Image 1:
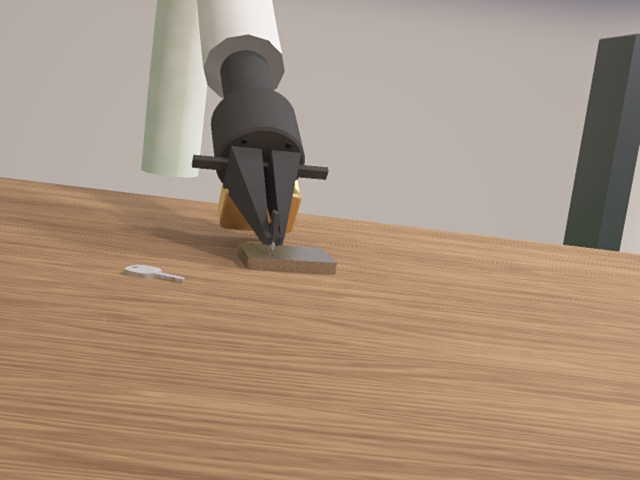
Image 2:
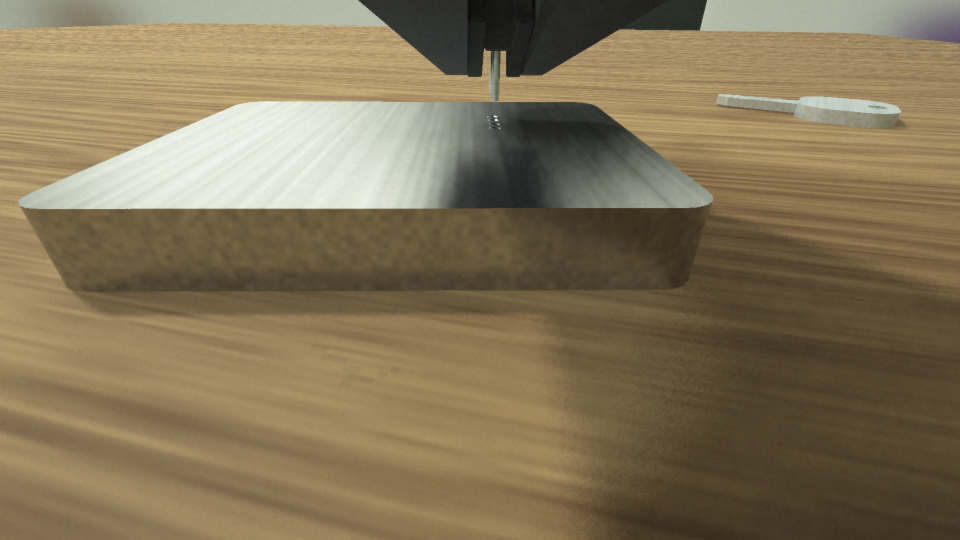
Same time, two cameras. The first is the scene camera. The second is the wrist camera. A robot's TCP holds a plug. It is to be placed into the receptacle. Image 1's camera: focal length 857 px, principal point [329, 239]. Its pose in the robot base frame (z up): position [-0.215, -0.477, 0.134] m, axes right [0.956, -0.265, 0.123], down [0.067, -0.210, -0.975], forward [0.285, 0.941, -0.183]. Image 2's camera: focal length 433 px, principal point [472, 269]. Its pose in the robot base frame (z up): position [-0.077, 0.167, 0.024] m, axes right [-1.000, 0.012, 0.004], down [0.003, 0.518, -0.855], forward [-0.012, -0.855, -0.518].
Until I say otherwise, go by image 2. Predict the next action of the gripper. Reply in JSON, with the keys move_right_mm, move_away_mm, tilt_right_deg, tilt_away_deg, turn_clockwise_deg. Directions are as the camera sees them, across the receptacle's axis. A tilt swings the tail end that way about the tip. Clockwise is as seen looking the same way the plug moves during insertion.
{"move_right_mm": 0.0, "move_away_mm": -0.2, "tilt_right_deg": 0, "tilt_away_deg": 0, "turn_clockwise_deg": 0}
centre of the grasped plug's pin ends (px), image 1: [271, 248]
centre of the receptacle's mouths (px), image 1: [271, 253]
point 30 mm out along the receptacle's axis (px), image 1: [276, 211]
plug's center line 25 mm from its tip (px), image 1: [275, 213]
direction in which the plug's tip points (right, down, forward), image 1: [-0.12, 0.98, 0.18]
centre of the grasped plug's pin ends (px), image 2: [493, 95]
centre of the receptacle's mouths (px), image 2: [493, 122]
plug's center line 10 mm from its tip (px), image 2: [496, 17]
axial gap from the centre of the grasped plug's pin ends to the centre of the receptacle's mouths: 3.8 mm
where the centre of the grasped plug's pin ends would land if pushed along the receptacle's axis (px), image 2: [493, 121]
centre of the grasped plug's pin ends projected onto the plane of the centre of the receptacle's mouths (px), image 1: [271, 253]
